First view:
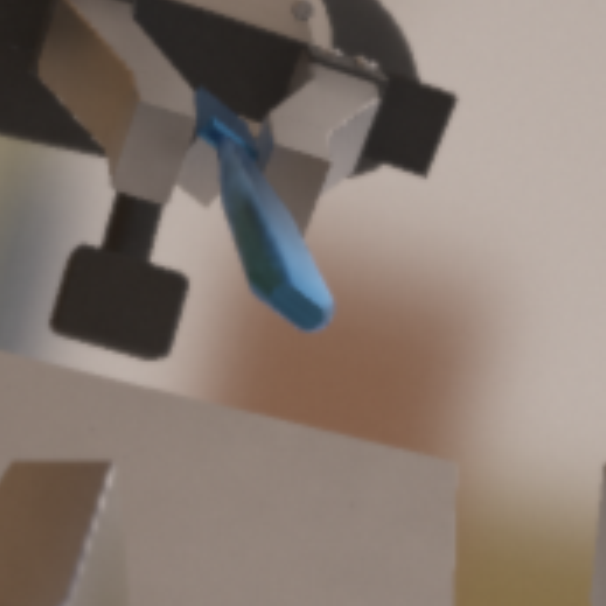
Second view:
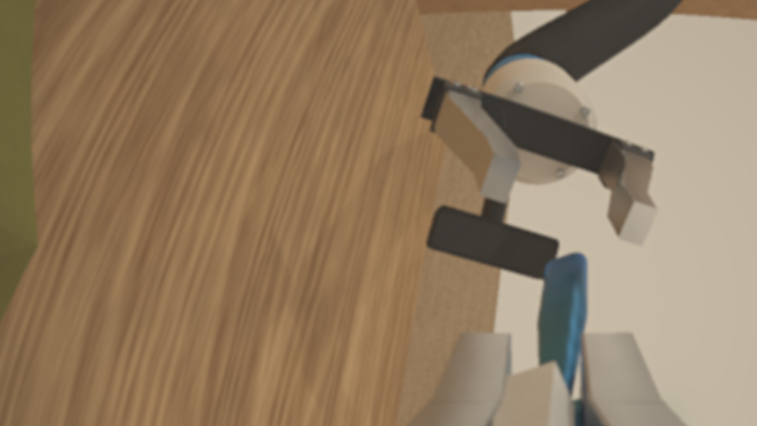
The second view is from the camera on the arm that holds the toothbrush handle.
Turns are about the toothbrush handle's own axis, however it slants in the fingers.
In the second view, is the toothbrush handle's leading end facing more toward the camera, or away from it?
away
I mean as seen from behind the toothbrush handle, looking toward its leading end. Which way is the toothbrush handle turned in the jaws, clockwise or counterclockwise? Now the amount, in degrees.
counterclockwise, 21.7°
